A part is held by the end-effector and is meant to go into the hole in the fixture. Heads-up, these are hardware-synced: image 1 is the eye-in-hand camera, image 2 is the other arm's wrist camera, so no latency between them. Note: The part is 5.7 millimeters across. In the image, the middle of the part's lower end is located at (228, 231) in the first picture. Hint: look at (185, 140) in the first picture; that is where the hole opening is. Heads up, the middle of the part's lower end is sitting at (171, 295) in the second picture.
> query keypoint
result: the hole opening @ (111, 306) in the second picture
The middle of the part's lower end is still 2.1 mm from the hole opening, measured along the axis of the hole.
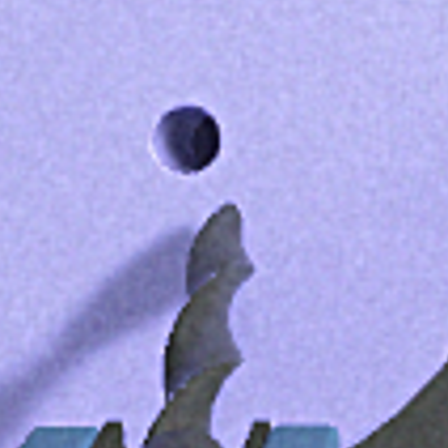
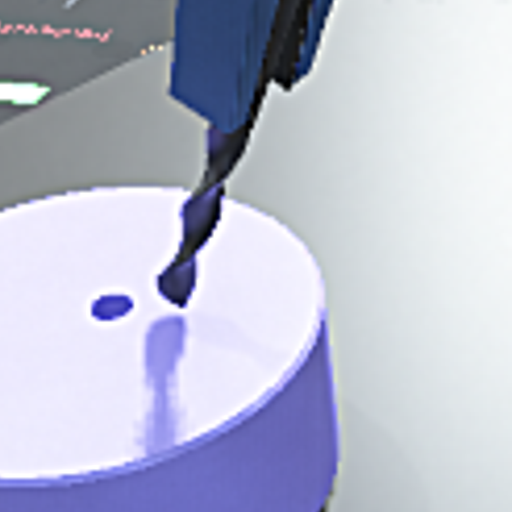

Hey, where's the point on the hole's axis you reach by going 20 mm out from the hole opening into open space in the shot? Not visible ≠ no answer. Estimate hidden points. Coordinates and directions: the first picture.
(119, 134)
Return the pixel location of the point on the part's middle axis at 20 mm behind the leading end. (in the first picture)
(205, 350)
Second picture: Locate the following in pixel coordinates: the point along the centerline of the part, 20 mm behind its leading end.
(206, 196)
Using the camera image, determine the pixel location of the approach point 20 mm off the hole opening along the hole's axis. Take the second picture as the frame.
(88, 192)
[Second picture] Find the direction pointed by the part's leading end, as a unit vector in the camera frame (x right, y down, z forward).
[-0.38, 0.73, 0.58]
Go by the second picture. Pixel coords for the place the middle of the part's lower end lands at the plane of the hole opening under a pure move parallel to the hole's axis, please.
(173, 306)
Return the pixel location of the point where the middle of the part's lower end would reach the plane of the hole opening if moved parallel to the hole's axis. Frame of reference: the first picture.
(233, 230)
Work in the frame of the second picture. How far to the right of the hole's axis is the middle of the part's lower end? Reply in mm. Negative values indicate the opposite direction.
8.5
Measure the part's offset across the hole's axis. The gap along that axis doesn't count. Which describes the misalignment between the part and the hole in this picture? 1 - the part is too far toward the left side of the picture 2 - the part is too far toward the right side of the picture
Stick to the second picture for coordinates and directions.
2
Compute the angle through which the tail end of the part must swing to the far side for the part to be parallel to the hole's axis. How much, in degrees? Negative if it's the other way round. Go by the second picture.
12.9
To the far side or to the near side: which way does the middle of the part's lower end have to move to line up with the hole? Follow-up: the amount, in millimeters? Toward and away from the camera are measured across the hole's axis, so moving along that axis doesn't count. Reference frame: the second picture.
far side, 3.0 mm
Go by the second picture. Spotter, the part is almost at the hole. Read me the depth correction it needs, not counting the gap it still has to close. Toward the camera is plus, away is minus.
-3.0 mm
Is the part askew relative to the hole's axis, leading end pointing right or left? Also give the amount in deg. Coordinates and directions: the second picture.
left, 19.8°
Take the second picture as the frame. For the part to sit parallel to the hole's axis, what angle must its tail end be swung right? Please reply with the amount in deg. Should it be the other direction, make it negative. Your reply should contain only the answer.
-19.8
